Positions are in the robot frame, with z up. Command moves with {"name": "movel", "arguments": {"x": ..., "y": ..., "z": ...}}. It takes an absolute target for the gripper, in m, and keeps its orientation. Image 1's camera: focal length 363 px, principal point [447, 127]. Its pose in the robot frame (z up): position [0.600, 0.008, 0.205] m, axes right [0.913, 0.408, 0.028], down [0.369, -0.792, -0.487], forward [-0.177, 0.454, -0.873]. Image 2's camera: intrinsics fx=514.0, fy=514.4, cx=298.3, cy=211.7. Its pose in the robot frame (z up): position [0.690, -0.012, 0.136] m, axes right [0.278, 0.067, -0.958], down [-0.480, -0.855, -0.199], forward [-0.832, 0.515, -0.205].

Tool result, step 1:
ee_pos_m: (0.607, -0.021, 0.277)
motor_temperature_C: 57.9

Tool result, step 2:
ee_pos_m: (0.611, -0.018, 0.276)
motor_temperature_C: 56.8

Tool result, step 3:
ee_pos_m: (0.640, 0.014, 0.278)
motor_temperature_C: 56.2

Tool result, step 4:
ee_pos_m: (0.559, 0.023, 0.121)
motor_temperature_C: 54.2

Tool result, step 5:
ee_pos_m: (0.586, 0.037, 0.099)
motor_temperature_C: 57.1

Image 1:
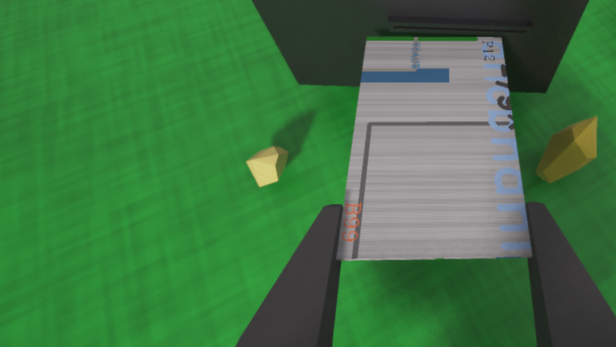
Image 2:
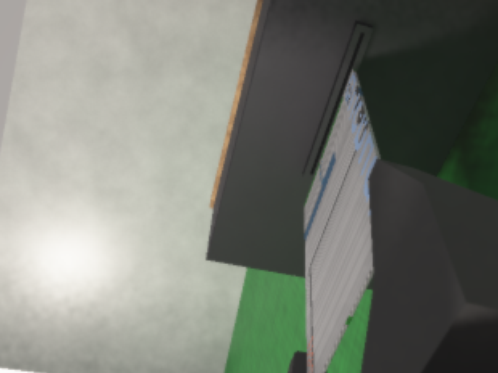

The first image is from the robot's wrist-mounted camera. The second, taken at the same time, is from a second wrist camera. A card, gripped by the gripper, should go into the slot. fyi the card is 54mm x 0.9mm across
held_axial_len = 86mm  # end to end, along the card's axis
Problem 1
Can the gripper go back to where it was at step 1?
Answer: {"name": "movel", "arguments": {"x": 0.607, "y": -0.021, "z": 0.277}}
